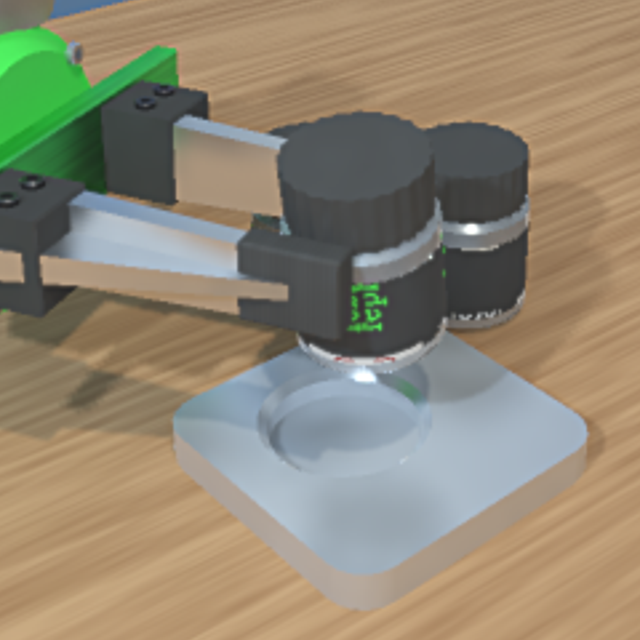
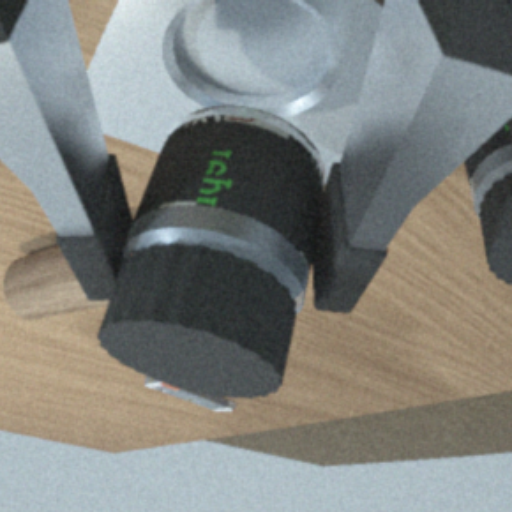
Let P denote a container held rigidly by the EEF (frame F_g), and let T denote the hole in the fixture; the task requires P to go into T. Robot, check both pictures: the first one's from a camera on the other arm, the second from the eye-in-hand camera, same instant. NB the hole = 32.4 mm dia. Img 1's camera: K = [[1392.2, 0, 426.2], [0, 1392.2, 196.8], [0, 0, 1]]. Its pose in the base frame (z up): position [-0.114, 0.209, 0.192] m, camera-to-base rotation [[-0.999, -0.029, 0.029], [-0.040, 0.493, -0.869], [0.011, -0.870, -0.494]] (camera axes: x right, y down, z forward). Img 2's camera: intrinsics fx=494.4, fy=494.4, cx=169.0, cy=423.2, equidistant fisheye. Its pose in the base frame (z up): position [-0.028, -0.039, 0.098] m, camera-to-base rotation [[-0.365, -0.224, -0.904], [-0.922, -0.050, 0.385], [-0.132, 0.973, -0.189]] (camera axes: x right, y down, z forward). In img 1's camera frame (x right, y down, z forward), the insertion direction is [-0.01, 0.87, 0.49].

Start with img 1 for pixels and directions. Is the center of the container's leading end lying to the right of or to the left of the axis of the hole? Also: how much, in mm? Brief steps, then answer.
Leading end at [372, 329], hole at [344, 418]
Gap along the axis ≈ 24.0 mm
Pushed straight in, it lands at [373, 424]
Its miss has a component of 28.4 px right
Scale that way ≈ 4.83 px/mm
Offset = 28.4 / 4.83 = 5.9 mm
Answer: Right, 5.9 mm

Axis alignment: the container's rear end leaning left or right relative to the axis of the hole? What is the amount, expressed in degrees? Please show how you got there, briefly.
Leading end at [372, 329]
30 mm back along its center line: [360, 208]
If it were straight, that would be at [370, 197]
The difference has a component of 11.2 px left
At about 5.36 px/mm, that's 11.2 / 5.36 = 2.1 mm
Its rear end leans asin(2.1 / 30) = 4° that way, so its leading end points right
Answer: Left, 4°

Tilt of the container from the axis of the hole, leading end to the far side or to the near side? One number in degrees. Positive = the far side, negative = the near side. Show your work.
Leading end at [372, 329]
30 mm back along its center line: [360, 208]
If it were straight, that would be at [370, 197]
The difference has a component of 9.4 px to the near side
At about 2.66 px/mm, that's 9.4 / 2.66 = 3.5 mm
Its rear end leans asin(3.5 / 30) = 7° that way, so its leading end points to the far side
Answer: 7

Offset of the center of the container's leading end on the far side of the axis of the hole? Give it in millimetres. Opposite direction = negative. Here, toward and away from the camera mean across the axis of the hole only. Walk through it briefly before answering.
Img 1: leading end at [372, 329], hole at [344, 418]
Img 2: leading end at [245, 159], hole at [251, 59]
Let g be the gap along the axis, d the offset away from img 1's camera, and s the offset to the right in img 1
s ≈ 5.9 mm
In img 1 it looks 17.3 mm out along the axis: 0.78 g + 0.62 d - 0.01 s = 17.3
In img 2 it looks 0.2 mm across the axis (right is positive): 0.92 d + 0.38 s = 0.2
Solving: g = 24.0 mm, d = -2.2 mm
Answer: -2.2
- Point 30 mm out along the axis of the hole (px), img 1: [341, 298]
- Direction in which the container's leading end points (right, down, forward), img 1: [0.05, 0.80, 0.59]
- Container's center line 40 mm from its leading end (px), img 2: [192, 350]
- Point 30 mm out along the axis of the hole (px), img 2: [244, 160]
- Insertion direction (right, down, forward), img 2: [0.13, -0.97, 0.19]
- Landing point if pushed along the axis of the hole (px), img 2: [251, 81]
